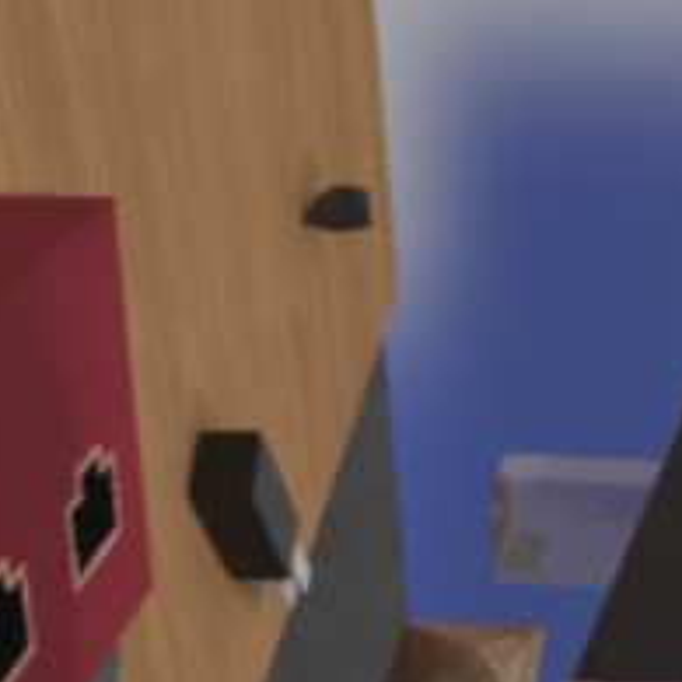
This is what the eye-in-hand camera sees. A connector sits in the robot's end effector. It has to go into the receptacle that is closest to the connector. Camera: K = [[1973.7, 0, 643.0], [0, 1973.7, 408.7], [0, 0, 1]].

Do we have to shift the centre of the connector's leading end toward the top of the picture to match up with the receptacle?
no
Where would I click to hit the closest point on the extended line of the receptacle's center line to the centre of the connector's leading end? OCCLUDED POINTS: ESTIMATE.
[501, 531]
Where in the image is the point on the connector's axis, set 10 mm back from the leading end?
[610, 525]
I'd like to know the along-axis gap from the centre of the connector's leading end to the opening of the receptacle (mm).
37.9
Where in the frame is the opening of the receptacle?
[94, 519]
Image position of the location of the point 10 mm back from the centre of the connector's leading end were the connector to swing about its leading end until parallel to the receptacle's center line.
[610, 522]
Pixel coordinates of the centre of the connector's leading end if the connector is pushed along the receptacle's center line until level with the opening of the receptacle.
[95, 508]
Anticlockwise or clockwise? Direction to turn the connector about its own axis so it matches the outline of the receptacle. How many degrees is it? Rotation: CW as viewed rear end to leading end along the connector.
1.7 deg clockwise
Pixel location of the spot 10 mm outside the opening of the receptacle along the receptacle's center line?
[200, 522]
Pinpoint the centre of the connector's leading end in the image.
[501, 519]
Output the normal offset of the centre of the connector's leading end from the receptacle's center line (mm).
1.1
